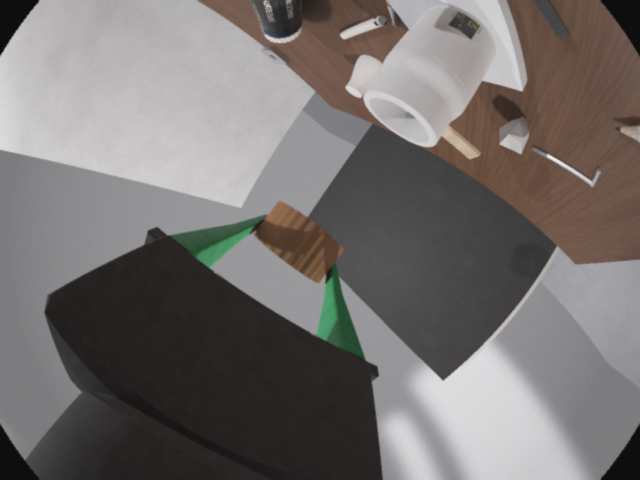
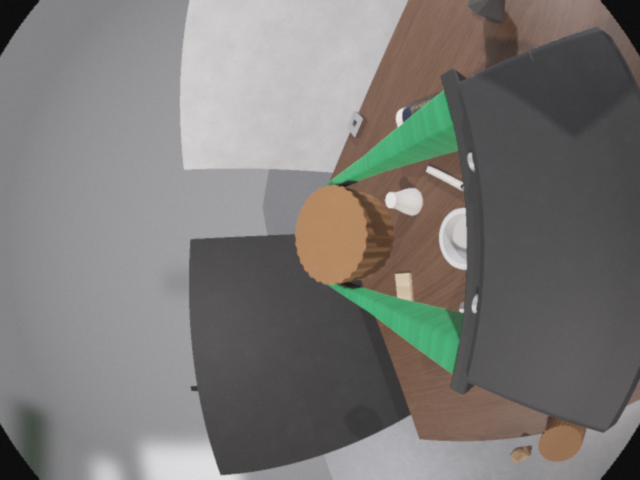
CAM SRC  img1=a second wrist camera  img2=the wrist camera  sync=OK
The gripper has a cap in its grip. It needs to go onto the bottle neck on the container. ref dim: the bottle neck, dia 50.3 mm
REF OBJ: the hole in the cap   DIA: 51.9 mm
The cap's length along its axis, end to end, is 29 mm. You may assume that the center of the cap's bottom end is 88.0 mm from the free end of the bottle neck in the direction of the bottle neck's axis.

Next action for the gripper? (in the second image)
Tilt the cap's rear end 3° down in the image and 20° farther from the camera, pivoting on its leading end. Move the cap 7 mm down in the image and 26 mm closer to the camera. Then slide it straight on.
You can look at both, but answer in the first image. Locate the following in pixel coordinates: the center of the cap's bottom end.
(310, 226)
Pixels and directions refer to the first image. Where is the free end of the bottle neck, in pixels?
(398, 121)
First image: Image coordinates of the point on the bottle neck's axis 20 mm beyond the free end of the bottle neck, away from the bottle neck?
(380, 147)
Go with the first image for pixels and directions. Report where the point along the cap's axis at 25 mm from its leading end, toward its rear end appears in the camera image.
(289, 254)
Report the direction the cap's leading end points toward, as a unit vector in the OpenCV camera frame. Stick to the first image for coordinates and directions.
[0.60, -0.80, 0.09]
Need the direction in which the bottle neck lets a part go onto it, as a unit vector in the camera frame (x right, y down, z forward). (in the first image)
[0.56, -0.79, -0.27]
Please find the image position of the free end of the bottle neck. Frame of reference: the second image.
(461, 238)
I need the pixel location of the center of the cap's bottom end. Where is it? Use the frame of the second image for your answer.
(356, 235)
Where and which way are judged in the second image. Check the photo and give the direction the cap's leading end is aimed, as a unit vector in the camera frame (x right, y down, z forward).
[0.72, 0.02, 0.69]
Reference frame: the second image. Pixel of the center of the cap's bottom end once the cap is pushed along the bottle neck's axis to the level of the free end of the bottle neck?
(437, 232)
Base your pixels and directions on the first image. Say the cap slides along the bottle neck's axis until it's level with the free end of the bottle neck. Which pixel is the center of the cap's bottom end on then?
(381, 124)
